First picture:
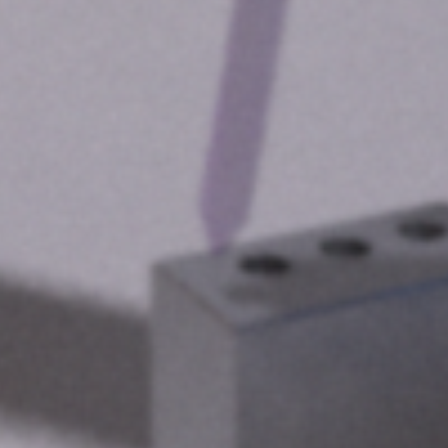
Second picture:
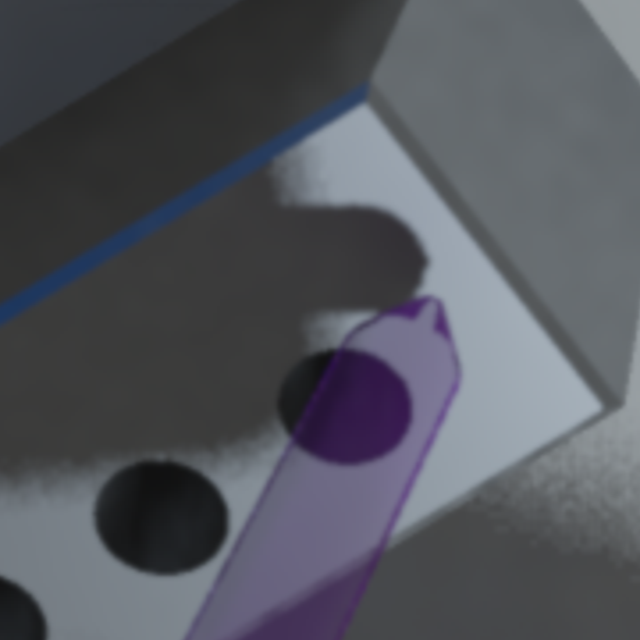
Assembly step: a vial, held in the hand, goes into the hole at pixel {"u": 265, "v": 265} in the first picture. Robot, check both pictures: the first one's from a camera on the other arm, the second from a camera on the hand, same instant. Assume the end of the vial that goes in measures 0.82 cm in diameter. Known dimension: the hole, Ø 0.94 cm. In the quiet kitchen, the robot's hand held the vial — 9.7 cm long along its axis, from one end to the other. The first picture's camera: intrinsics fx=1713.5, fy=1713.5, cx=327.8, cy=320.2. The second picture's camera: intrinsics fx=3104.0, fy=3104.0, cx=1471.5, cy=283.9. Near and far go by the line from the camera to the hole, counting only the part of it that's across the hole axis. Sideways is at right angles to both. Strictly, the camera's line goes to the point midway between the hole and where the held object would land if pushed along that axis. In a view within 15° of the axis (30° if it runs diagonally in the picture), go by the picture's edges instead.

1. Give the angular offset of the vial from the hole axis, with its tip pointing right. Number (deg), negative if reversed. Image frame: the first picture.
-10
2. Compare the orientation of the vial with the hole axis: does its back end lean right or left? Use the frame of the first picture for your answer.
right
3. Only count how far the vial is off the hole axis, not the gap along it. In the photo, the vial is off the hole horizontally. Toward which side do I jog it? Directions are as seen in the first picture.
The right side
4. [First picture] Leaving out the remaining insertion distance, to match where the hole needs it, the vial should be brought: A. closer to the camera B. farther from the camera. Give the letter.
B
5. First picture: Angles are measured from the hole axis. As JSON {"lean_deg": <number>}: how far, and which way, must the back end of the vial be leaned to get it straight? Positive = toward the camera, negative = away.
{"lean_deg": 11}
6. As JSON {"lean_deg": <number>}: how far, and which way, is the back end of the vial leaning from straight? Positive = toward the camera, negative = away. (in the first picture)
{"lean_deg": -11}
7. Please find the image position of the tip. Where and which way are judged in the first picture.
(216, 254)
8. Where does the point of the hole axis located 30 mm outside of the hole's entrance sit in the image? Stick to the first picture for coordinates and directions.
(266, 93)
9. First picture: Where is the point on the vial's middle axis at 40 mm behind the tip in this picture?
(261, 5)
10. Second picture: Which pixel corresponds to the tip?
(430, 306)
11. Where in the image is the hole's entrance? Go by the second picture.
(345, 407)
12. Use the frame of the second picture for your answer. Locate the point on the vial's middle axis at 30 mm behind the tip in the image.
(298, 572)
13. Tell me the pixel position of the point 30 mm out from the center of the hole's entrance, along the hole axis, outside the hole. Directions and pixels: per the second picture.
(275, 594)
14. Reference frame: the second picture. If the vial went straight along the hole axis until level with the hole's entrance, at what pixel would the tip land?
(440, 275)
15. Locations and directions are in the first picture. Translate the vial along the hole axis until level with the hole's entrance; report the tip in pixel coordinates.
(216, 289)
